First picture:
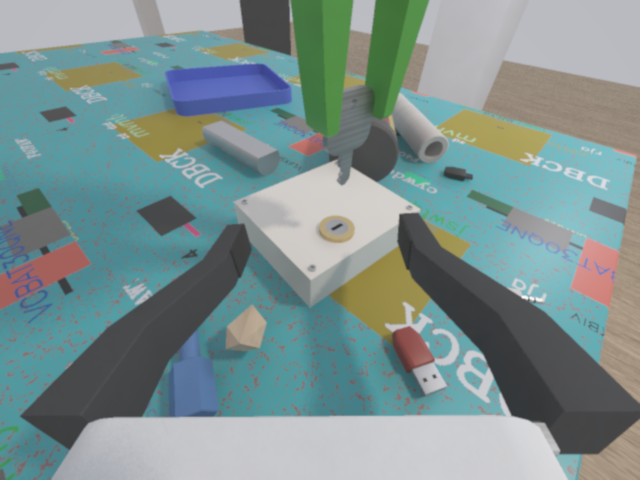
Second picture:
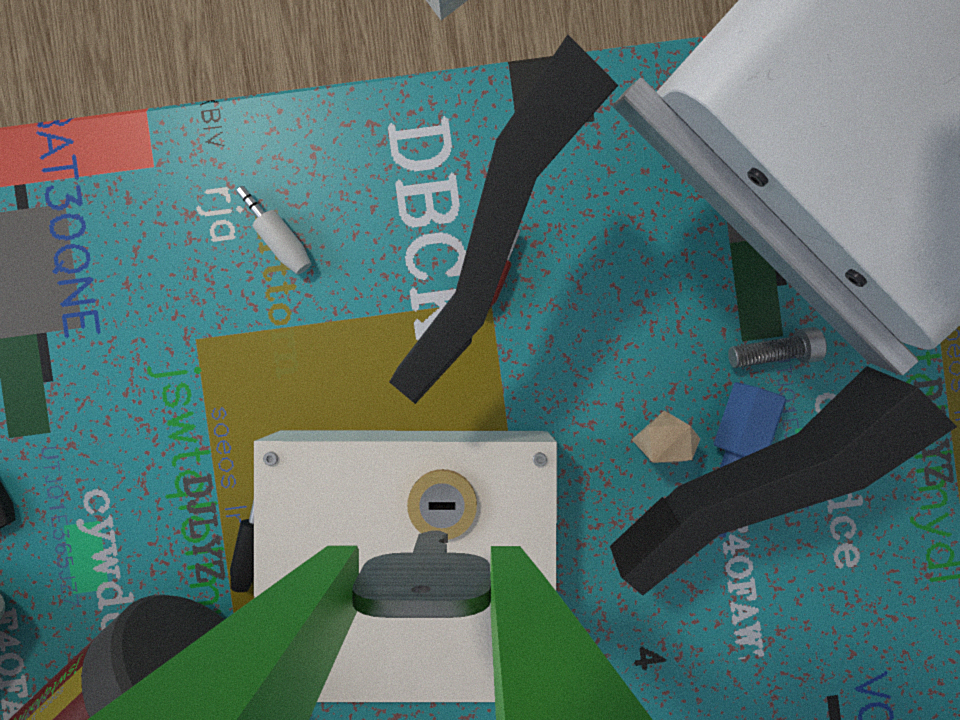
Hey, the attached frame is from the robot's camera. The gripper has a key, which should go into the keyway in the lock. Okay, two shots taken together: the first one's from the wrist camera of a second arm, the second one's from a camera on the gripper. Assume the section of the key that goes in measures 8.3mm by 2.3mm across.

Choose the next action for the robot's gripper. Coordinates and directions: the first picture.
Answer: It's lined up and straight, so slide it straight in.
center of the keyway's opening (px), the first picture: (337, 226)
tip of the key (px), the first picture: (341, 184)
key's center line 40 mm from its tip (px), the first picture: (350, 106)
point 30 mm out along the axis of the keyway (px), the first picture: (341, 186)
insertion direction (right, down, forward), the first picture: [-0.04, 0.70, 0.71]
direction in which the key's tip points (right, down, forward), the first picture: [-0.04, 0.71, 0.71]
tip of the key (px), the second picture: (435, 534)
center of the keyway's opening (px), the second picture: (442, 505)
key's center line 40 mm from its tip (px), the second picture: (421, 594)
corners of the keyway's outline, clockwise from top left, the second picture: (428, 501), (455, 501), (455, 509), (428, 509)
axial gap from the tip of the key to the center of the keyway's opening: 31 mm
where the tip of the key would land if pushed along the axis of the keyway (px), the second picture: (442, 505)
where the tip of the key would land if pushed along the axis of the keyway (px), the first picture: (337, 227)
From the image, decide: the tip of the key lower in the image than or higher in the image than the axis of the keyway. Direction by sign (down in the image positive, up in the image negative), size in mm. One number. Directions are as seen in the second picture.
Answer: 0
